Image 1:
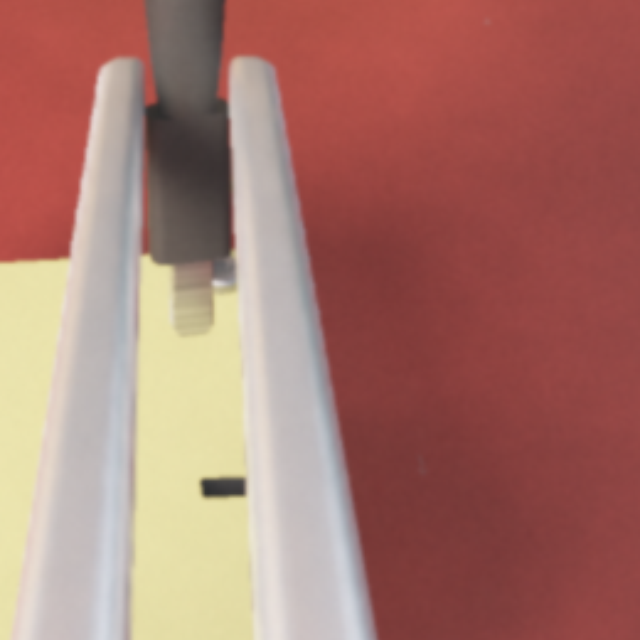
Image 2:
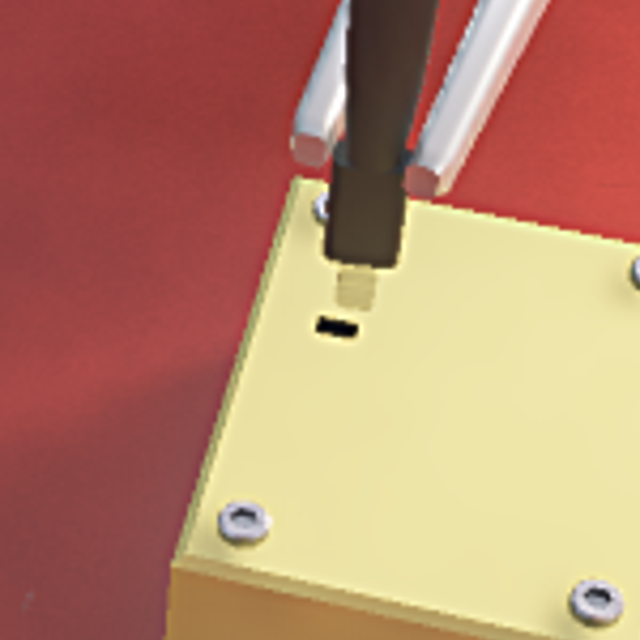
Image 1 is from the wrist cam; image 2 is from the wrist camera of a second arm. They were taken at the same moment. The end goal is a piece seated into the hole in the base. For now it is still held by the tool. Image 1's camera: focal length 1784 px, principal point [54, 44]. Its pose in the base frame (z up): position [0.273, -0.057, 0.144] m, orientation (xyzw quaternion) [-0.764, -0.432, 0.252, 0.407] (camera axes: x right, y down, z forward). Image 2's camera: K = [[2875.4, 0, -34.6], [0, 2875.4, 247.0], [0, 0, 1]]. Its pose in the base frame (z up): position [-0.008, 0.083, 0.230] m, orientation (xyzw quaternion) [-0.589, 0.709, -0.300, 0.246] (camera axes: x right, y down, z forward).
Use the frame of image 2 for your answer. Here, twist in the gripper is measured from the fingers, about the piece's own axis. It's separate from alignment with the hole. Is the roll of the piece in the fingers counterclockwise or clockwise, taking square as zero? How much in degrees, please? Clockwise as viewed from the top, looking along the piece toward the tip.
counterclockwise, 11 deg
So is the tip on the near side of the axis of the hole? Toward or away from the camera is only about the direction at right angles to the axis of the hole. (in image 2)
yes
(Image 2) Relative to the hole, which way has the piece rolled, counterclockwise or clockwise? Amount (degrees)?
counterclockwise, 5 deg
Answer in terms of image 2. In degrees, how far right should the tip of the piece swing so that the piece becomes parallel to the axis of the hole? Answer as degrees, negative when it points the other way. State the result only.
0
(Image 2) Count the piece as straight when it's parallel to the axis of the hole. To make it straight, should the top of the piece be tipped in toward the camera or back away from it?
It should be tipped 9 degrees back away from the camera.
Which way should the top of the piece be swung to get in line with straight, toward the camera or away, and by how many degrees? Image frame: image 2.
Away from the camera, 9°
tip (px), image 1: [191, 331]
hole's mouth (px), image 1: [223, 487]
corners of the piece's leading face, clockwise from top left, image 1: [175, 328], [204, 325], [208, 334], [178, 337]
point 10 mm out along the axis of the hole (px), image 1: [226, 405]
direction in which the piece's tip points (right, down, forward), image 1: [0.05, 0.91, 0.41]
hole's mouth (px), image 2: [336, 328]
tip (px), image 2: [354, 303]
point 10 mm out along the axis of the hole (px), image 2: [346, 256]
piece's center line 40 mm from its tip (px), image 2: [391, 22]
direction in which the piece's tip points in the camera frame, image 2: [0.03, 0.60, 0.80]
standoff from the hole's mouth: 11.6 mm
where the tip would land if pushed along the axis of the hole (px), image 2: [342, 387]
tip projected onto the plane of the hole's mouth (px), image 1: [190, 425]
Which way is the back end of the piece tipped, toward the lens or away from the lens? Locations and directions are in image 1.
Away from the lens
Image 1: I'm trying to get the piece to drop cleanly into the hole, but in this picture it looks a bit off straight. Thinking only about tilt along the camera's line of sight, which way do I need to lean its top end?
Toward the camera
